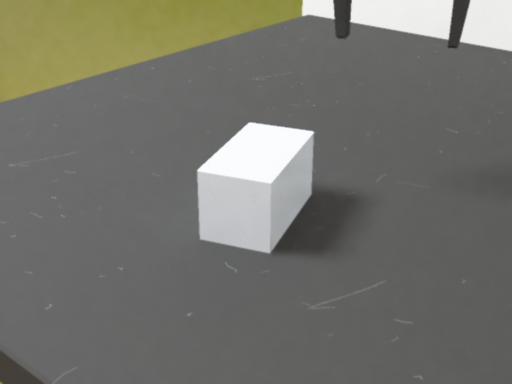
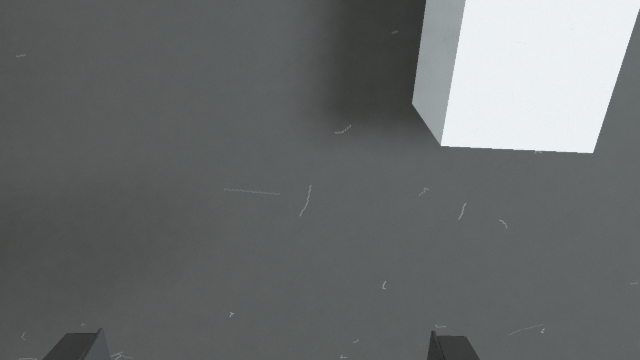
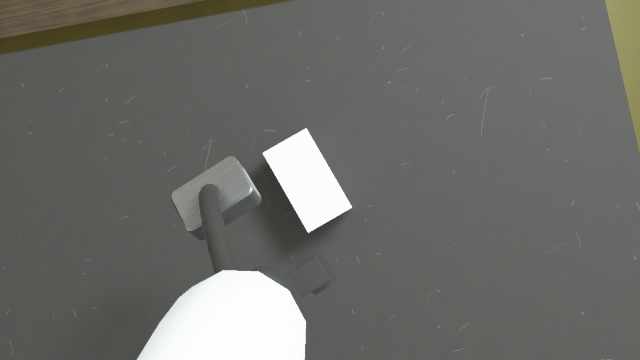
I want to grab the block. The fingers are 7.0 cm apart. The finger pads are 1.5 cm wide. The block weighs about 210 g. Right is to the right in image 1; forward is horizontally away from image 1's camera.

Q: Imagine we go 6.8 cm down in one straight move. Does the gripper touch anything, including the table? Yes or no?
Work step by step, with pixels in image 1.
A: Path of the gripper's tip: (396, 41) to (388, 131)
Height above the table: 11.6 cm to 4.9 cm
Nothing is in the way.
Answer: No
